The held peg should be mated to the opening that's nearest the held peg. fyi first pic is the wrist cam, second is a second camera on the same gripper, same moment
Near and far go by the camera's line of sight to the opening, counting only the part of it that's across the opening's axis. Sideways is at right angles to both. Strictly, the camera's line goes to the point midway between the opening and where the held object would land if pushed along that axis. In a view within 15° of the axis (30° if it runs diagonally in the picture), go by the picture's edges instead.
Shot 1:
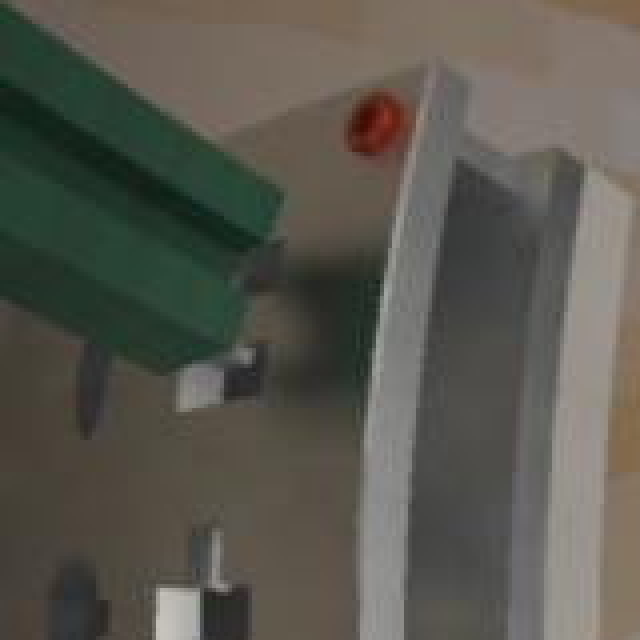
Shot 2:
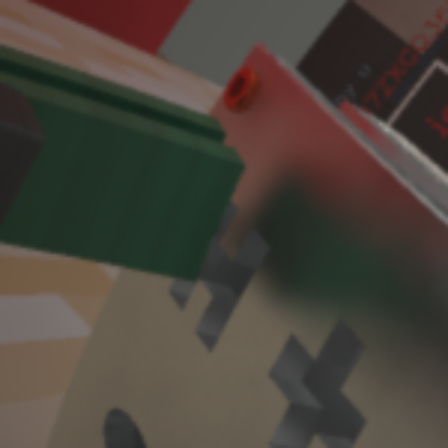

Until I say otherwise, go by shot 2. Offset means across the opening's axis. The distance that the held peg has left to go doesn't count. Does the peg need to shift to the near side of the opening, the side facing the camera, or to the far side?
far
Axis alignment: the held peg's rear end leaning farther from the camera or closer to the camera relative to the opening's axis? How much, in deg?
farther, 12°
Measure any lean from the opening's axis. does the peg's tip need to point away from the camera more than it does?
yes
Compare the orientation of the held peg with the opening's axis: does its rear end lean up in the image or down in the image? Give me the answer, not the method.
down
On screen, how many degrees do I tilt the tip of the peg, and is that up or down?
5°, down
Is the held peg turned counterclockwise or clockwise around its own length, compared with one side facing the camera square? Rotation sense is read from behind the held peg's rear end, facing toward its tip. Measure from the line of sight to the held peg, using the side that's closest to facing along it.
clockwise
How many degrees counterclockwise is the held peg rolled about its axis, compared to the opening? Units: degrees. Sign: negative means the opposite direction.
0
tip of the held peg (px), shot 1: (223, 287)
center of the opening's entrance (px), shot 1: (227, 325)
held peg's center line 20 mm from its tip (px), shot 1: (42, 184)
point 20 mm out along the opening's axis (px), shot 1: (61, 267)
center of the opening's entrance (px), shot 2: (215, 269)
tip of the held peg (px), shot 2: (207, 198)
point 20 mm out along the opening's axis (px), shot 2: (87, 227)
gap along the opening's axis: 6.4 mm
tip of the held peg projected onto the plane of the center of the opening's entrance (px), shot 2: (244, 213)
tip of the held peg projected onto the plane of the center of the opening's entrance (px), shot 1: (274, 306)
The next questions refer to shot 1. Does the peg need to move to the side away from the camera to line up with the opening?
Yes
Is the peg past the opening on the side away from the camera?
No
